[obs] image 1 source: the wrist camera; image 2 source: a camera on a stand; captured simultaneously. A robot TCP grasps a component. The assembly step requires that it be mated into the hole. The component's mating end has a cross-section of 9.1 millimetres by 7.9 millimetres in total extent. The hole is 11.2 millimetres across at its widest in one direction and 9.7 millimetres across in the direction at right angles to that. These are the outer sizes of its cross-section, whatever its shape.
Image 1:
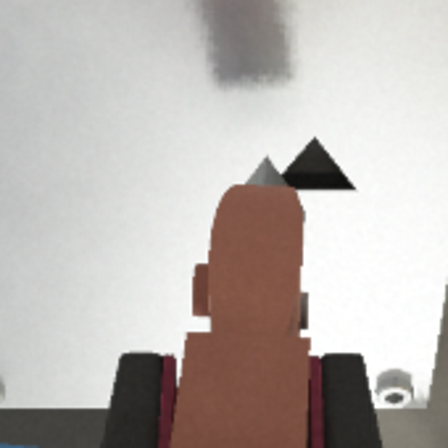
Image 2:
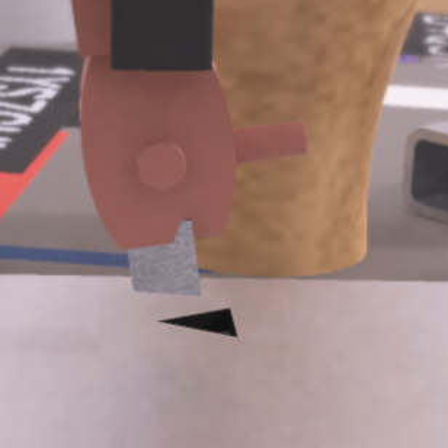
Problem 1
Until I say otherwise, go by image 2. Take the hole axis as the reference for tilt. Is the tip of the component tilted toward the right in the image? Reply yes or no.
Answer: yes
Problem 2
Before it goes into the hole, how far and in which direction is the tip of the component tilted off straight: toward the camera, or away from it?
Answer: 4° away from the camera
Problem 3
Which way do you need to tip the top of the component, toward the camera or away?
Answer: away
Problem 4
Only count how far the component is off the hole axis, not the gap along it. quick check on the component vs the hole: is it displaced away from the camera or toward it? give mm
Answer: toward the camera, 6 mm
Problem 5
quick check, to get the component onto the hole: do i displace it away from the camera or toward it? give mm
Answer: away from the camera, 6 mm
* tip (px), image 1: [266, 189]
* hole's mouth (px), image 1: [313, 173]
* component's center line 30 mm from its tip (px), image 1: [249, 382]
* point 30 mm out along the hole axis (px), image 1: [320, 385]
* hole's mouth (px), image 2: [208, 321]
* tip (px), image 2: [177, 285]
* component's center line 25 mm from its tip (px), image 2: [150, 86]
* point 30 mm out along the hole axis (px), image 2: [220, 86]
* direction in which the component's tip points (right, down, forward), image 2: [0.09, 0.95, 0.31]
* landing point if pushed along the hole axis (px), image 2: [174, 336]
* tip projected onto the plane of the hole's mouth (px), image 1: [266, 147]
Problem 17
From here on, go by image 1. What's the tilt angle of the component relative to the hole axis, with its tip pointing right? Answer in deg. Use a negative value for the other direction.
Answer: 3
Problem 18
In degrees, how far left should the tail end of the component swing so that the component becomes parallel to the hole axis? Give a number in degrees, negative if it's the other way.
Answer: -3
